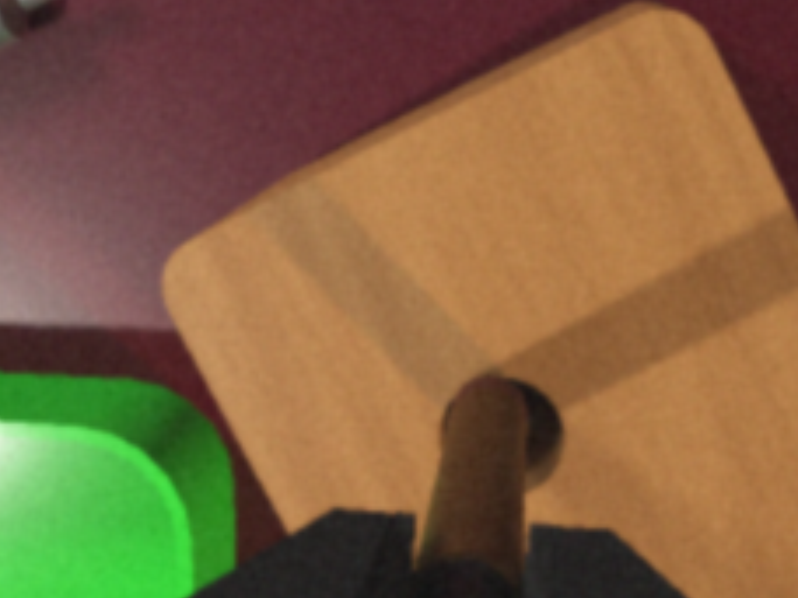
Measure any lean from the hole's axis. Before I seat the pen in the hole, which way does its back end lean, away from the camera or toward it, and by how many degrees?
Toward the camera, by 4 degrees.

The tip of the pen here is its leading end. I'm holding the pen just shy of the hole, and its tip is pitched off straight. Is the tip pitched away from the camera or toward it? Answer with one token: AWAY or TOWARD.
AWAY

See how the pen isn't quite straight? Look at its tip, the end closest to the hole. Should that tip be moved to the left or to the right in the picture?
Right

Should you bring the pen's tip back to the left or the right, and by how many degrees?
The right, 2°

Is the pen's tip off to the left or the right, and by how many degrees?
The left, 2°

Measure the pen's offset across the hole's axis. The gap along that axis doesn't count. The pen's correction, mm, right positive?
2.5 mm

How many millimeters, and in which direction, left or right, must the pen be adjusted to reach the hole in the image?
2.5 mm, right

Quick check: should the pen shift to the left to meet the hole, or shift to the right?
It should shift to the right.

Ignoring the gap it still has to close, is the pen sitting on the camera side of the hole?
Yes
